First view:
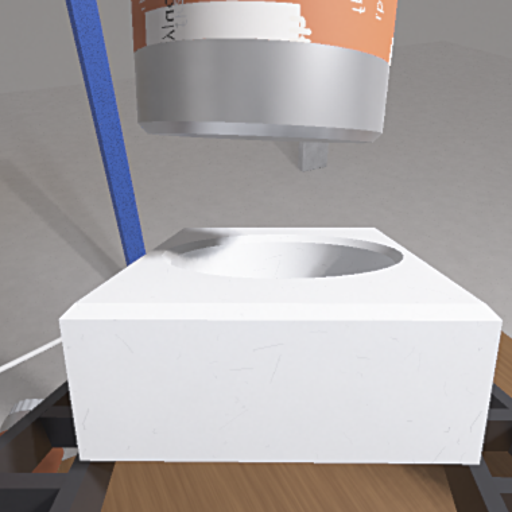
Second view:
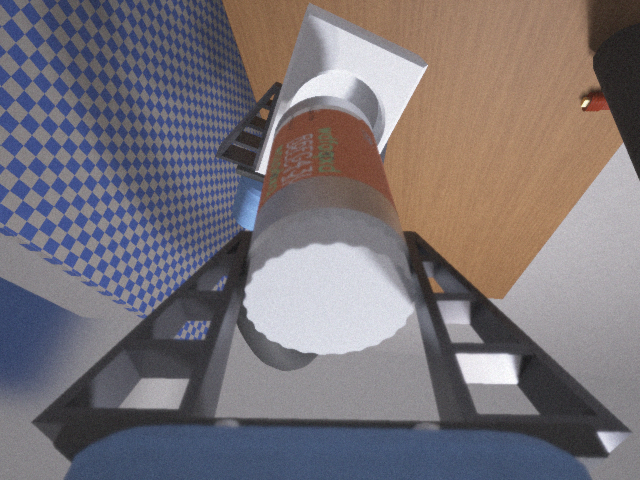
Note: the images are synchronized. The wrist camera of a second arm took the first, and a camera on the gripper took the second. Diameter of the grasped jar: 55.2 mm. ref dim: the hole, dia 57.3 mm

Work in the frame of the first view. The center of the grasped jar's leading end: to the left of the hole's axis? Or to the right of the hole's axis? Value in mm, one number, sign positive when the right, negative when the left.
-5.3

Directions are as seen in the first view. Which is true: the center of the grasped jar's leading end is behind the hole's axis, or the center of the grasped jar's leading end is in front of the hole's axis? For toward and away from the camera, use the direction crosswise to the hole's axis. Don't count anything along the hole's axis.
in front

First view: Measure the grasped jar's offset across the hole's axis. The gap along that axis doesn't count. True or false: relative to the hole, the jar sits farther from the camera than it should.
False

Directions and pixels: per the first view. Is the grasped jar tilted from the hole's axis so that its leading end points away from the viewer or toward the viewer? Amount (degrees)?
1° away

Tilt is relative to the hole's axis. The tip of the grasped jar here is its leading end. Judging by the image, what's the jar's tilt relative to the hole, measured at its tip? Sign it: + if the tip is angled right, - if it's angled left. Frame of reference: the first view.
-2°
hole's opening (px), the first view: [282, 251]
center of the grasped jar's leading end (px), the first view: [260, 138]
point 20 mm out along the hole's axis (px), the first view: [282, 170]
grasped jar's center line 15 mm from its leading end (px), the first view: [262, 66]
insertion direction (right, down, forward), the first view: [0.00, 0.95, 0.32]
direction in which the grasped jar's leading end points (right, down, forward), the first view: [-0.04, 0.94, 0.34]
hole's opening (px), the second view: [334, 124]
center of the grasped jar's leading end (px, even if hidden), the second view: [323, 145]
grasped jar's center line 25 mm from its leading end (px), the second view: [324, 167]
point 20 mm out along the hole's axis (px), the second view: [335, 136]
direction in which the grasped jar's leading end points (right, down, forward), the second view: [-0.01, -0.65, 0.76]
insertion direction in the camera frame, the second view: [0.02, -0.62, 0.79]
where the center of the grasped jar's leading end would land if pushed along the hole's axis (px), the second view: [324, 127]
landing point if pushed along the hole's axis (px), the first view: [261, 254]

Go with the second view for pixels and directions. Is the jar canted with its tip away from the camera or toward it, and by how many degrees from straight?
Tip toward the camera, 2°

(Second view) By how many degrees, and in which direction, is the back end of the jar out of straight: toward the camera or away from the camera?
2°, away from the camera
